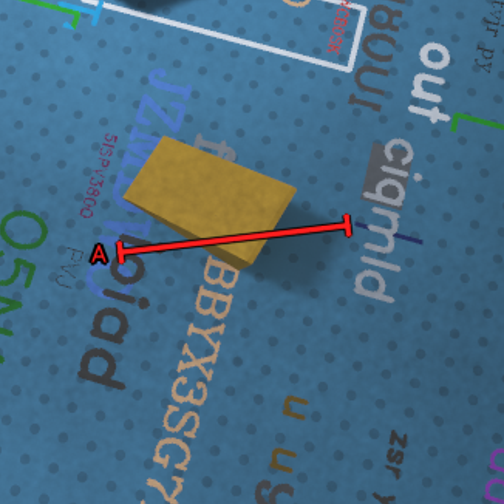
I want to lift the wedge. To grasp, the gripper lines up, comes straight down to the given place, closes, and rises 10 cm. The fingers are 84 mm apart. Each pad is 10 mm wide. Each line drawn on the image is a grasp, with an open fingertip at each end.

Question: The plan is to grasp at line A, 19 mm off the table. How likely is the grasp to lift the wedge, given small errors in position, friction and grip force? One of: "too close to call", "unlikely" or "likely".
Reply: unlikely
